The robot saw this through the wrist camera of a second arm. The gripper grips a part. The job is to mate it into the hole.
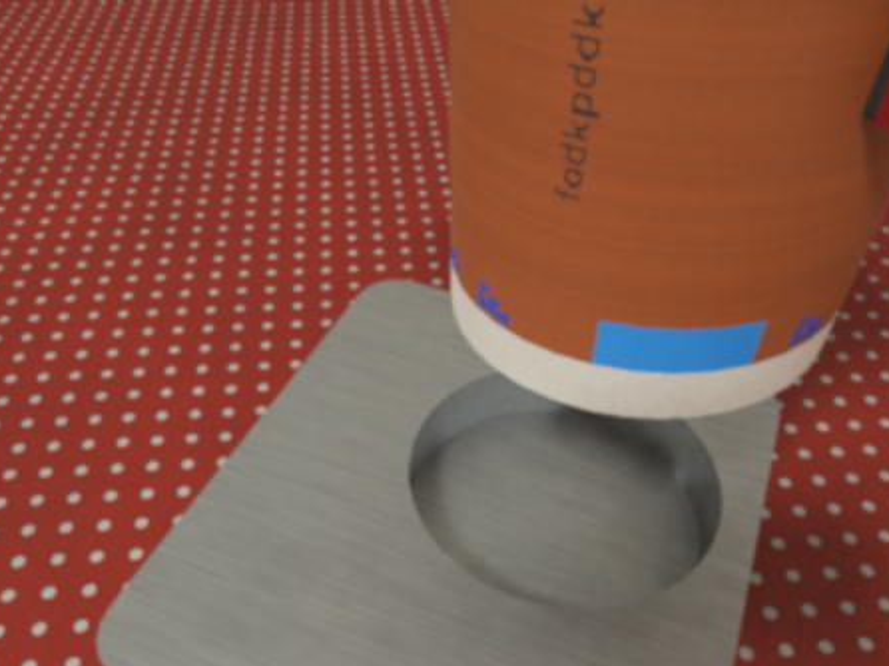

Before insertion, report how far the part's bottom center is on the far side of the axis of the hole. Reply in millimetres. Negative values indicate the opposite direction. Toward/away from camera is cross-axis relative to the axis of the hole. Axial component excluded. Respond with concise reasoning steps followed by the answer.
Bottom at (629, 302), hole at (563, 471)
Gap along the axis ≈ 44.6 mm
Pushed straight in, it lands at (583, 464)
Its miss has a component of 12.3 px further from the camera
Scale that way ≈ 3.39 px/mm
Offset = 12.3 / 3.39 = 3.6 mm
Answer: 3.6
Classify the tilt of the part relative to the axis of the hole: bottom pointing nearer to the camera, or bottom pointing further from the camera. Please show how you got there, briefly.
If it were straight, the part would be seen about 54° from end-on
It's seen about 55° from end-on
Its top leans 55 - 54 = 1° further from the camera, so its bottom points nearer to the camera
Answer: nearer
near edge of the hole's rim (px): (527, 600)
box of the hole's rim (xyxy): [408, 365, 722, 609]
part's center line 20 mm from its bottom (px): (651, 194)
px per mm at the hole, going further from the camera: 3.4
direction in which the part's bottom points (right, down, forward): [0.04, 0.66, 0.75]
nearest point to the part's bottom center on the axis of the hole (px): (603, 310)
